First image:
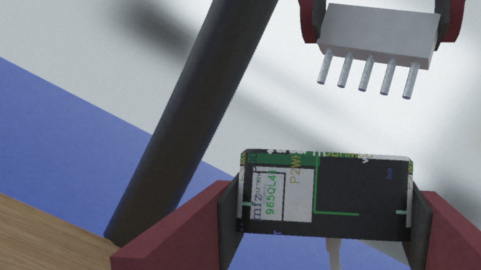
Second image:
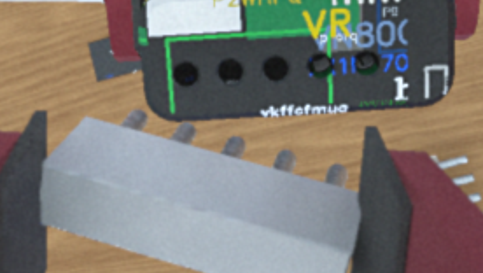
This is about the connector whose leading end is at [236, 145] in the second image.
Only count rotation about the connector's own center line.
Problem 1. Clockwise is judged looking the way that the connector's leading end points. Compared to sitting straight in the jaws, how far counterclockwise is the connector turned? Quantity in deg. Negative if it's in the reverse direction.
-8.0
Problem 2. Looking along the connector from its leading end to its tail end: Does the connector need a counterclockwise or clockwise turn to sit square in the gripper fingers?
Clockwise
